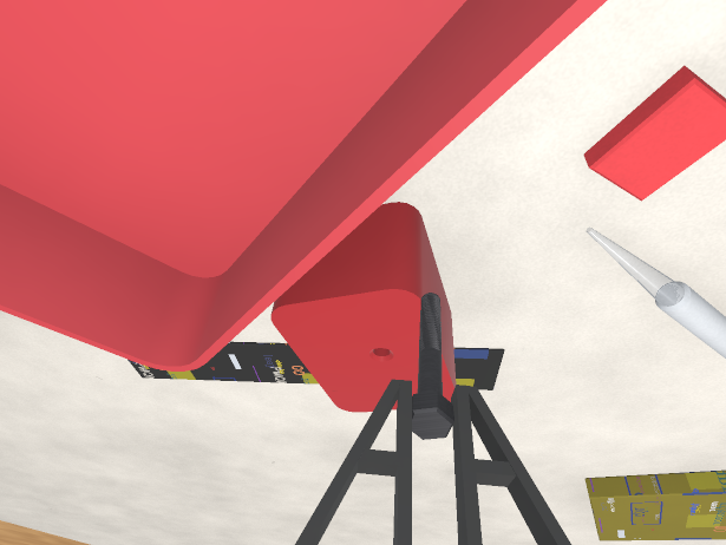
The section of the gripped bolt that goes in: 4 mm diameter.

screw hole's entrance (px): (381, 354)
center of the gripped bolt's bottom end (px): (430, 300)
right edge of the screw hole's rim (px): (390, 355)
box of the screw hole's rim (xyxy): [372, 350, 390, 359]
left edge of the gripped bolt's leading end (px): (420, 299)
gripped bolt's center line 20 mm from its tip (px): (430, 367)
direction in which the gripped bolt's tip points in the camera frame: [0.14, -0.52, 0.84]
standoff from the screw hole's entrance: 3.1 mm
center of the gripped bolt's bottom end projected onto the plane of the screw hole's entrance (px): (430, 288)
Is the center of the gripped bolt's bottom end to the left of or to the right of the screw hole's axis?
right
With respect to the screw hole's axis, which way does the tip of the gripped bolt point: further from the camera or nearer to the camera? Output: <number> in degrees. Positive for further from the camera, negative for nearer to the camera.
17
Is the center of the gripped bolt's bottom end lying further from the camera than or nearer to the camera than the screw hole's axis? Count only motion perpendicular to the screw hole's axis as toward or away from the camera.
nearer
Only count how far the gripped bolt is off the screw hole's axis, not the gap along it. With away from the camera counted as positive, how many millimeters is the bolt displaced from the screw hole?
-25.9 mm
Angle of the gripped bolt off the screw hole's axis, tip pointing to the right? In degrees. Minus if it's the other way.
2
